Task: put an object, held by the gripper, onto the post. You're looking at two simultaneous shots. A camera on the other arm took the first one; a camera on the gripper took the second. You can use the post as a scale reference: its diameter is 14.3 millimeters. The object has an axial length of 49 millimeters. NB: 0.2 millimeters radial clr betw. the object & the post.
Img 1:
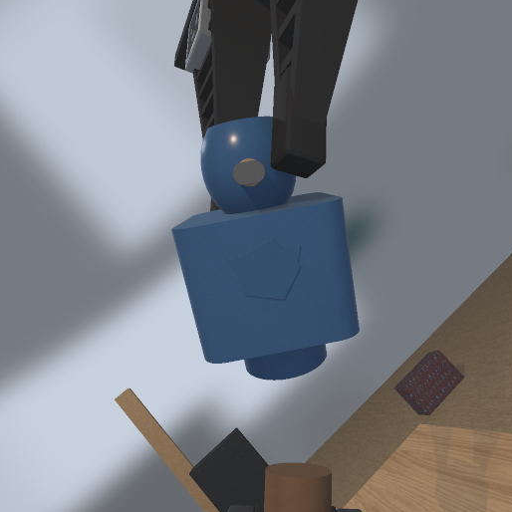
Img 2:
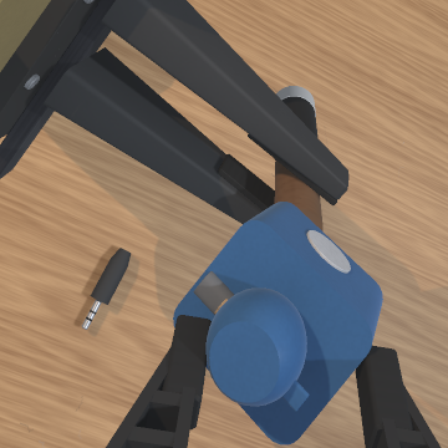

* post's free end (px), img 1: (298, 469)
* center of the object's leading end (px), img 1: (286, 359)
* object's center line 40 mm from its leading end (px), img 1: (250, 175)
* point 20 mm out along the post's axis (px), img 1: (301, 375)
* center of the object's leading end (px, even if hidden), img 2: (304, 279)
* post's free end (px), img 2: (298, 229)
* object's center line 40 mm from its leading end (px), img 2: (259, 340)
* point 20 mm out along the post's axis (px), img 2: (300, 281)
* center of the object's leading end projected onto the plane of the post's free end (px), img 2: (301, 217)
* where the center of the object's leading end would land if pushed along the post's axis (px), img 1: (282, 470)
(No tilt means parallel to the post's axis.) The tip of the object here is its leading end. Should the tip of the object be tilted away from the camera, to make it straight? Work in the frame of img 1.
No
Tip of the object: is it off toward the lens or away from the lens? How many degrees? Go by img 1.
Away from the lens, 29°
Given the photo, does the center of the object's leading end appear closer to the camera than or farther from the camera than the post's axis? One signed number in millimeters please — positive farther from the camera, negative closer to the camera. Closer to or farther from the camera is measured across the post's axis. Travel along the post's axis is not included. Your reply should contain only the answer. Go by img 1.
-2
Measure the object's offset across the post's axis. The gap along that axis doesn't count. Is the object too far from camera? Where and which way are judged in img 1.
No
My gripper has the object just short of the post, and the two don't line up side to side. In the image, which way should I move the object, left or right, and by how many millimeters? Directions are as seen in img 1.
Right, 3 mm
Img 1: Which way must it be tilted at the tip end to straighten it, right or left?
left
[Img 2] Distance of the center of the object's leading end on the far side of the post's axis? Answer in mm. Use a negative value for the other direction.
-4
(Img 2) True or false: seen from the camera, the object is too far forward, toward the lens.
True
